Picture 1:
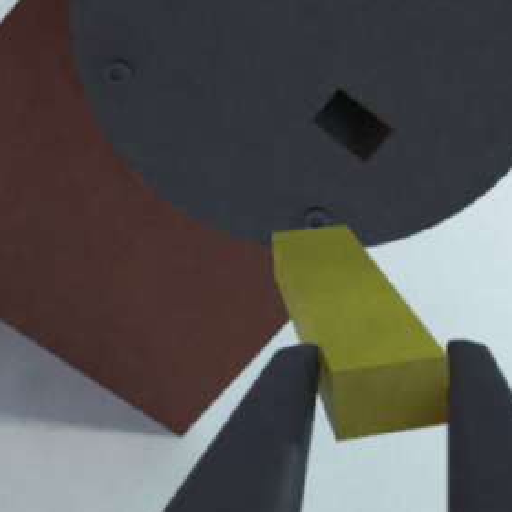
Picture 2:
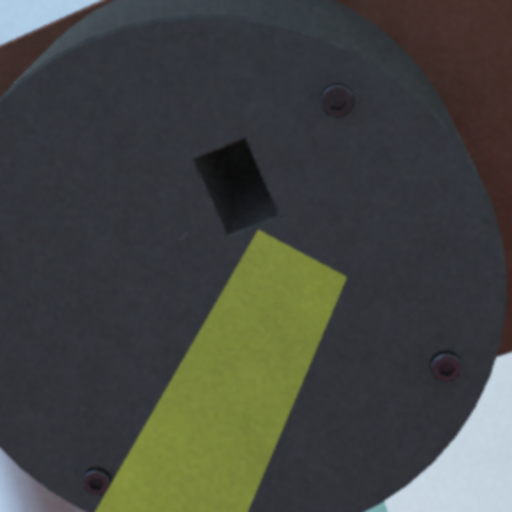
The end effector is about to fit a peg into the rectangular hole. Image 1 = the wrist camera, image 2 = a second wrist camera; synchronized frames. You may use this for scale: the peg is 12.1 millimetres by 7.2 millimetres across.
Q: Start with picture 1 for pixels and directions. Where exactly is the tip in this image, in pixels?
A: [310, 250]
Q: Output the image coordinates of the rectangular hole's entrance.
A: [352, 126]
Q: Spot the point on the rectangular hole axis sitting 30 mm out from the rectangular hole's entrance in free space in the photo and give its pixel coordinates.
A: [350, 190]
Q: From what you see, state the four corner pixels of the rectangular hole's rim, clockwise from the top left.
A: [339, 88], [393, 130], [364, 162], [310, 121]
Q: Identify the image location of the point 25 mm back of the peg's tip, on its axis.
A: [330, 285]
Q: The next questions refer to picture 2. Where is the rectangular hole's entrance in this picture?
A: [236, 188]
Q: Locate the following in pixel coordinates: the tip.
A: [290, 274]
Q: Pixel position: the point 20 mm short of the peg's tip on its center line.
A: [242, 369]
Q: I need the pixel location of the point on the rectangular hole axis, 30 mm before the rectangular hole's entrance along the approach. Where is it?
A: [226, 260]
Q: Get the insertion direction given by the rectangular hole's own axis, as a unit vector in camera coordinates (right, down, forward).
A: [0.12, -0.34, 0.93]
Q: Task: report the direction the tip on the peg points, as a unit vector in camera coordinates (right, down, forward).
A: [0.37, -0.48, 0.80]
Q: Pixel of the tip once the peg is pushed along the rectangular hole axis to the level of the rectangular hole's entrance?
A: [290, 173]
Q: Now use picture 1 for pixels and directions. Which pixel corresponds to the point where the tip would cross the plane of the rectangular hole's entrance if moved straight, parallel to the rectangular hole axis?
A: [319, 154]
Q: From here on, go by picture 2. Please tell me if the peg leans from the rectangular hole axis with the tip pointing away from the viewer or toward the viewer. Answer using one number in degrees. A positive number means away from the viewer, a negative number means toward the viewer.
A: -11
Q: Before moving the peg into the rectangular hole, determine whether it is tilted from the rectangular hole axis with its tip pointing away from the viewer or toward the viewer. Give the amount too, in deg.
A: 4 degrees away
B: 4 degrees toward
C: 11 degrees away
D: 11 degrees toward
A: D
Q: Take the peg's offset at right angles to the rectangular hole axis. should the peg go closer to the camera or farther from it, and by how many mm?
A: farther from the camera, 3.0 mm
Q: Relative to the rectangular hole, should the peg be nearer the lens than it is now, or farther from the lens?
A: Farther
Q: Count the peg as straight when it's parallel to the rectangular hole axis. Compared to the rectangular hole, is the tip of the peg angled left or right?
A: Right.
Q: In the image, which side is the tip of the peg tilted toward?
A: Right
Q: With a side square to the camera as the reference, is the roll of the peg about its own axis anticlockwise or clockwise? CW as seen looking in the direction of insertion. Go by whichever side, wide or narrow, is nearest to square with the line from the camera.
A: clockwise
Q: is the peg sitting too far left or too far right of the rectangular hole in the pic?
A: too far right
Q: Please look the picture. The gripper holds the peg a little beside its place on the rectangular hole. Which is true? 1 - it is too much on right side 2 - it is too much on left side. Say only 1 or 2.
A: 1
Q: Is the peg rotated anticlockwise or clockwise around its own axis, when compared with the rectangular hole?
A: anticlockwise
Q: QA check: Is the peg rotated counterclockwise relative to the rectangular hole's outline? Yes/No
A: Yes
